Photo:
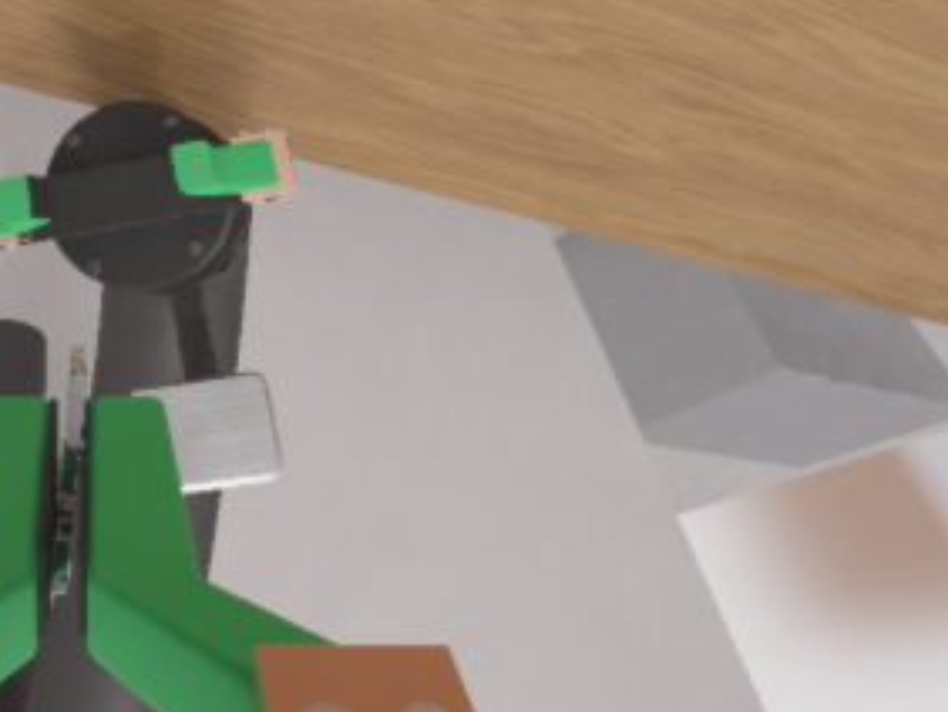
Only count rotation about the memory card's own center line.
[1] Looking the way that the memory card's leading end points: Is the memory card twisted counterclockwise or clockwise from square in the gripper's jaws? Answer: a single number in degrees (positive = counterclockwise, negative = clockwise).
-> -5.7
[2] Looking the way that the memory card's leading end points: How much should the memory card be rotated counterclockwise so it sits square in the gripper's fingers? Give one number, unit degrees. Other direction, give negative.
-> 5.7
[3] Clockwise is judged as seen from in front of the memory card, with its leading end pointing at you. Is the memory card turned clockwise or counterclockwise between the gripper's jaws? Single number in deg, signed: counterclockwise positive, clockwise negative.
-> 5.7
